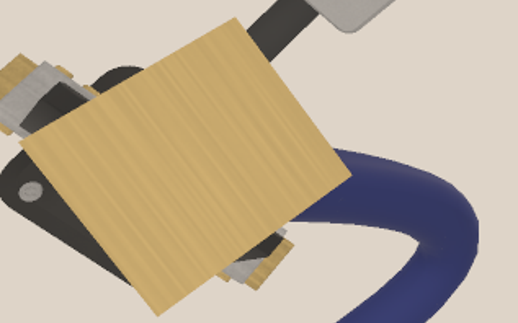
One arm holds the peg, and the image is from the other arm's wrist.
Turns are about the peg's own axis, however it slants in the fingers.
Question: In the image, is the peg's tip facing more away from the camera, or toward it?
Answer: toward
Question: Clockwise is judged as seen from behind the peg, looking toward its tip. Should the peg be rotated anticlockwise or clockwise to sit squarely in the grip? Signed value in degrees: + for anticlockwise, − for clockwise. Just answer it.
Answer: -15.4
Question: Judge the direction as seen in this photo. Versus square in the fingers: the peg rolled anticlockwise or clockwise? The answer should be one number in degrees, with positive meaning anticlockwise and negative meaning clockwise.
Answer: -15.4
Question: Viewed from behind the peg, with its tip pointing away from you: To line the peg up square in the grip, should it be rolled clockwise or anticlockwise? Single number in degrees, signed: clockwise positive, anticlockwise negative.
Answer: 15.4
